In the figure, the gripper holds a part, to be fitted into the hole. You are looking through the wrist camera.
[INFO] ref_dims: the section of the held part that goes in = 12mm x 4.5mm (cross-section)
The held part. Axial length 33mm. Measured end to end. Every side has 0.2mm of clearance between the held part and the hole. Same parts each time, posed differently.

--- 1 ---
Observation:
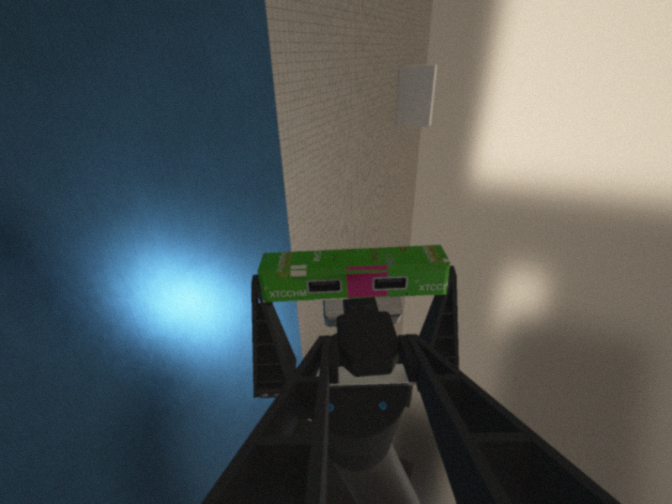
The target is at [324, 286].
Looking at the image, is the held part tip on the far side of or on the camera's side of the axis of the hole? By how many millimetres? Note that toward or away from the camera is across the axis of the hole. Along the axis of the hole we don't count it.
1.4 mm to the far side
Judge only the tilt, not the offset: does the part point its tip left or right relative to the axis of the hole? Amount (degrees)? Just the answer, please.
4° left
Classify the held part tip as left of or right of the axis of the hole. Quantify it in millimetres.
12.9 mm right
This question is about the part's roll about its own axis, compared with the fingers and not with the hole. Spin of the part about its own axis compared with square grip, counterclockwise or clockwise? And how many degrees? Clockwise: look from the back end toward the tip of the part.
2° counterclockwise
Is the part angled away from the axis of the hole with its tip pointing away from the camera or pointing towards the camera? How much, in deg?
3° away
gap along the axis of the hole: 9.2 mm

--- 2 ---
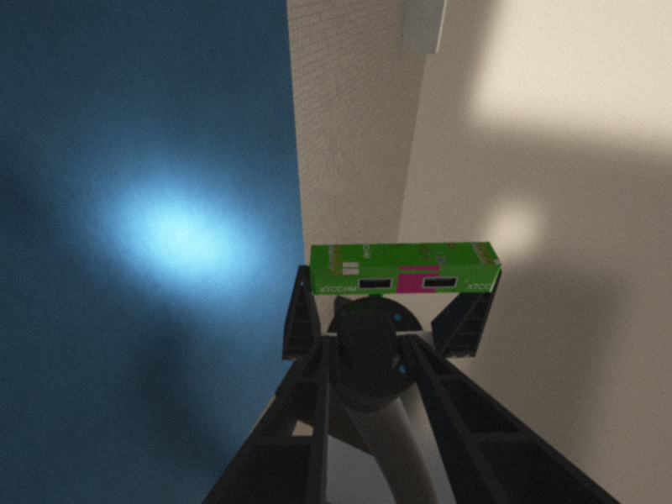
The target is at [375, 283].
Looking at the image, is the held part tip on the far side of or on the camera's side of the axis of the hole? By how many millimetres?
0.4 mm to the far side
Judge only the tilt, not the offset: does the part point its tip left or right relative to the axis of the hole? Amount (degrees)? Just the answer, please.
6° left
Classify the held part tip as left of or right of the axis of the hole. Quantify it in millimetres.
7.2 mm left
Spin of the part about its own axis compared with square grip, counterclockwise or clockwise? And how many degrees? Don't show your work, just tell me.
1° counterclockwise
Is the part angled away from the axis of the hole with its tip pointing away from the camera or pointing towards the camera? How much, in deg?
20° away
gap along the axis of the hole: 12.0 mm

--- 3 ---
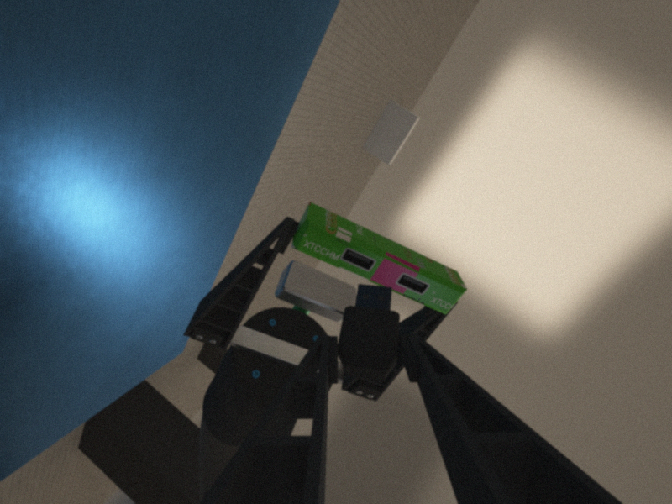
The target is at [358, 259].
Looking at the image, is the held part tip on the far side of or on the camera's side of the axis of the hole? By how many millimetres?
3.6 mm to the far side
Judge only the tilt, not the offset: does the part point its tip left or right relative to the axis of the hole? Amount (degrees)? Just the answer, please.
12° right
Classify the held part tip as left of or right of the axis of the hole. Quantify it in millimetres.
4.6 mm right
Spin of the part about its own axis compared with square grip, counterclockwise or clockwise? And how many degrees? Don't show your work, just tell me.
1° counterclockwise
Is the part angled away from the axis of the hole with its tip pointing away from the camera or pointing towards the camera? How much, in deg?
12° towards
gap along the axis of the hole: 15.9 mm

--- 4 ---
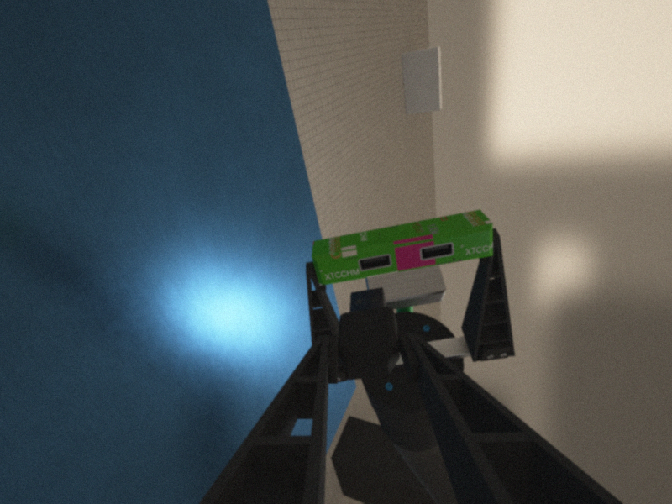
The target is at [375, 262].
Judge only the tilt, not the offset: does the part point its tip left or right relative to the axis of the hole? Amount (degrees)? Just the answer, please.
5° right
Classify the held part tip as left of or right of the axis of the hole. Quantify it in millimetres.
4.7 mm left
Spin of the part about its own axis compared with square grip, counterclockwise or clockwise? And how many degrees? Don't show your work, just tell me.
15° counterclockwise
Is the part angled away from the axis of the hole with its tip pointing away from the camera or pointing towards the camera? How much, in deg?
6° towards
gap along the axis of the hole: 21.5 mm

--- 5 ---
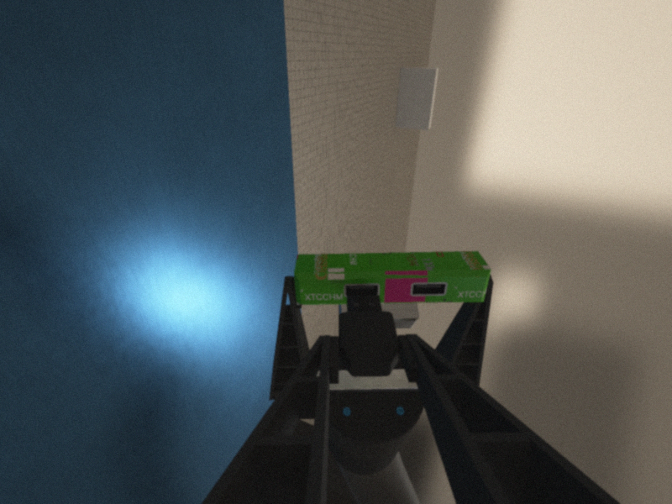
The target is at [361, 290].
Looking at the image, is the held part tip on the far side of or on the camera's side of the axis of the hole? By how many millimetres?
0.0 mm
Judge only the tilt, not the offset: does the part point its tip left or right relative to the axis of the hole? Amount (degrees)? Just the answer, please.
0°
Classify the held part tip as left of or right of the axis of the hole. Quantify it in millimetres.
0.0 mm
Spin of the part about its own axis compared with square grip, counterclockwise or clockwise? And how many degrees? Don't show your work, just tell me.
0°
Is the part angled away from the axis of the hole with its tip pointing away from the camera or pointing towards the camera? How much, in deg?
0°
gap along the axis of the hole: 5.9 mm

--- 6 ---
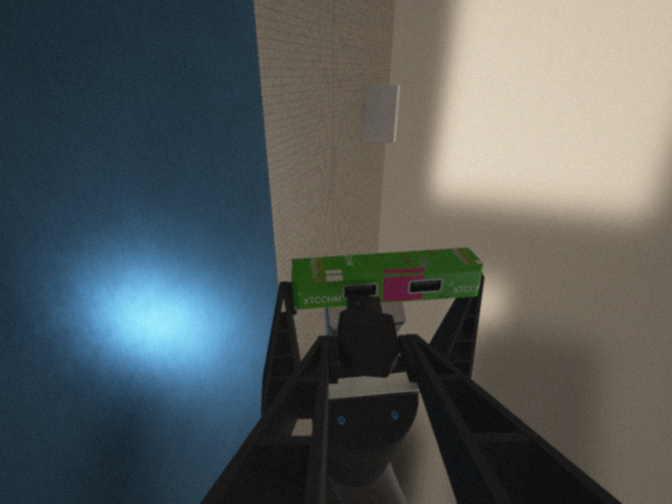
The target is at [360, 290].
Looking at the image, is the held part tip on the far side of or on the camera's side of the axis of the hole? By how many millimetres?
0.0 mm
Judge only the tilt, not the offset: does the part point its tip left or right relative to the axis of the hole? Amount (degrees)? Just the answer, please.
6° right
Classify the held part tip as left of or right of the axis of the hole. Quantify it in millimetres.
0.0 mm
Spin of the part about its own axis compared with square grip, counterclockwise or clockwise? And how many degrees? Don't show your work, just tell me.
9° clockwise
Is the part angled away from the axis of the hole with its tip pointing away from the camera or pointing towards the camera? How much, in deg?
1° towards
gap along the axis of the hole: 5.8 mm

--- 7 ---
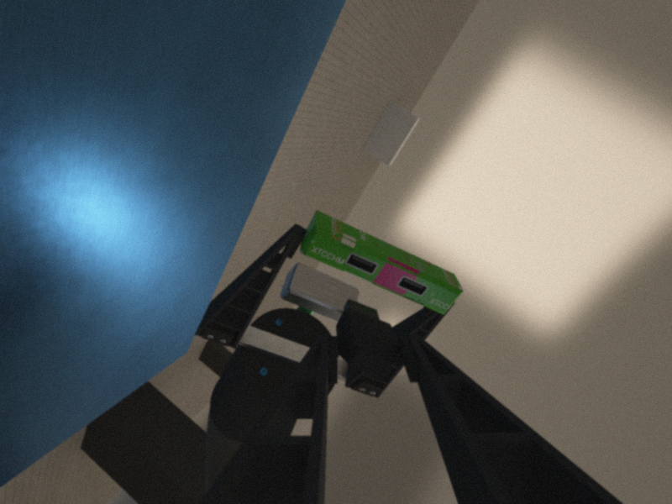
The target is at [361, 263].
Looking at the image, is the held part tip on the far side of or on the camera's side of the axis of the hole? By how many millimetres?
4.7 mm to the far side
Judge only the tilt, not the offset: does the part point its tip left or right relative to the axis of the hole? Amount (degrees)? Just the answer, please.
3° left
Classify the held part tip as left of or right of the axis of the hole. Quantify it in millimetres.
2.7 mm left
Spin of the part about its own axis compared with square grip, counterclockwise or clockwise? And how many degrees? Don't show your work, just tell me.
25° clockwise
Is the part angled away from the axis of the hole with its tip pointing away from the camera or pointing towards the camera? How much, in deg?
9° away
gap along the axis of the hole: 23.8 mm
